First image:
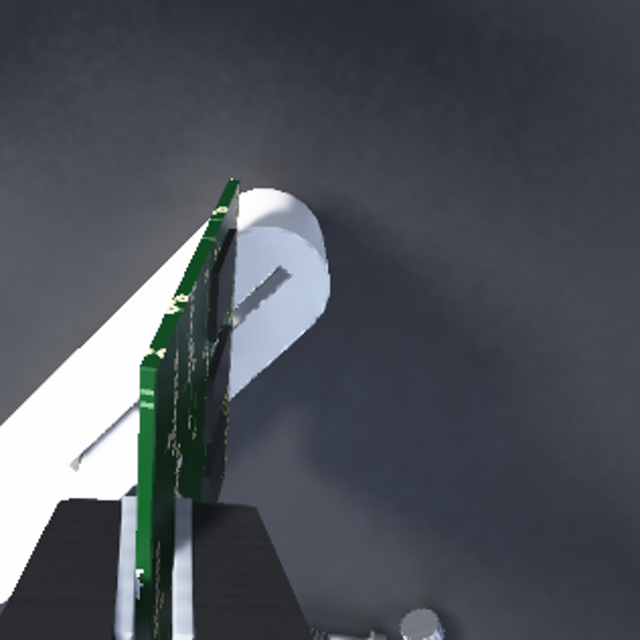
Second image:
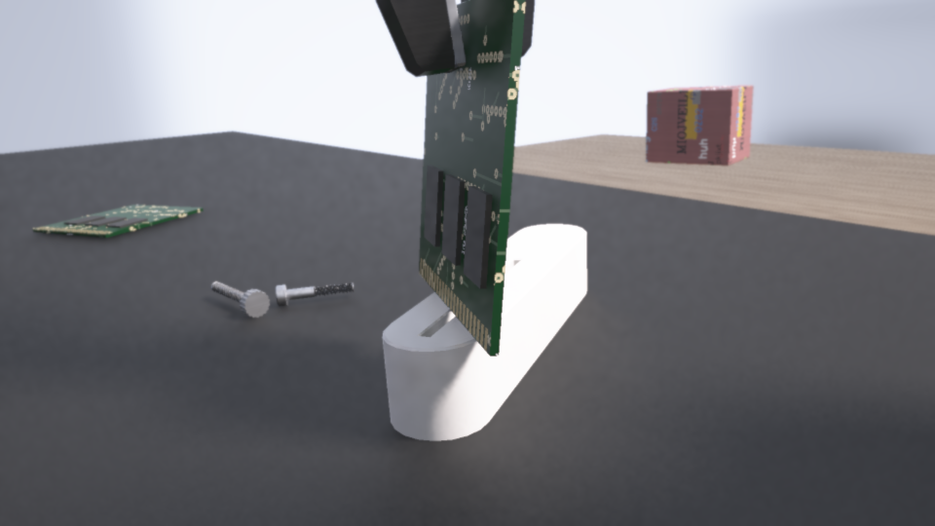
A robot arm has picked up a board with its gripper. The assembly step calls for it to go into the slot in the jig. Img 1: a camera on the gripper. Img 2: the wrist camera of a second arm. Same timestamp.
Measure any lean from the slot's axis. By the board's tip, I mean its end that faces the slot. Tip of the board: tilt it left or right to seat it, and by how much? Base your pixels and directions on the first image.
Left by 7°

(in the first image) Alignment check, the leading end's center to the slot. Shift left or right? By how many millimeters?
left, 7 mm

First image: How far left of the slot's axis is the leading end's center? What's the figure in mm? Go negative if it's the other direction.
-7

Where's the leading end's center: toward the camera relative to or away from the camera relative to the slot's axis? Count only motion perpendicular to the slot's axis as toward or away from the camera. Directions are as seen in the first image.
toward

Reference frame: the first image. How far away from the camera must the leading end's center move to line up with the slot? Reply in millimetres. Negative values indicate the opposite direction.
9

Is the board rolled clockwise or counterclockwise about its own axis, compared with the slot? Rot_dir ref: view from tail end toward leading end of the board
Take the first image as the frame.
counterclockwise
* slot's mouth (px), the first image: (173, 375)
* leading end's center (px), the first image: (227, 332)
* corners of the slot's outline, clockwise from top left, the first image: (68, 466), (279, 267), (289, 275), (77, 474)
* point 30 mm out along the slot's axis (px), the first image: (152, 504)
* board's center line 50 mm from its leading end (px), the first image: (152, 566)
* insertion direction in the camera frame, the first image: [0.10, -0.29, 0.95]
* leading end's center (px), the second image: (451, 308)
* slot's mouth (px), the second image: (478, 291)
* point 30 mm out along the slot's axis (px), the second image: (469, 141)
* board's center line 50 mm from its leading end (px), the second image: (467, 26)
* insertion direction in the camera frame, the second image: [0.06, 0.96, 0.28]
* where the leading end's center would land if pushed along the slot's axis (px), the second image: (451, 309)
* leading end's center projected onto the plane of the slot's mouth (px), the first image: (227, 331)
